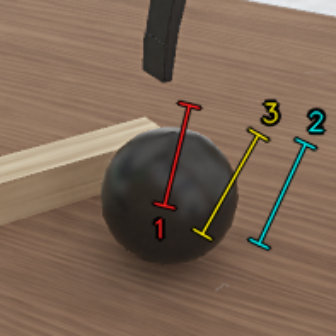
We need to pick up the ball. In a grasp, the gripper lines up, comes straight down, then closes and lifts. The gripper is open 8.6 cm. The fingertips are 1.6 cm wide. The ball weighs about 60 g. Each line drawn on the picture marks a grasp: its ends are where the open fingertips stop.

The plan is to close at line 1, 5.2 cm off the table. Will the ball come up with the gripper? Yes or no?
No
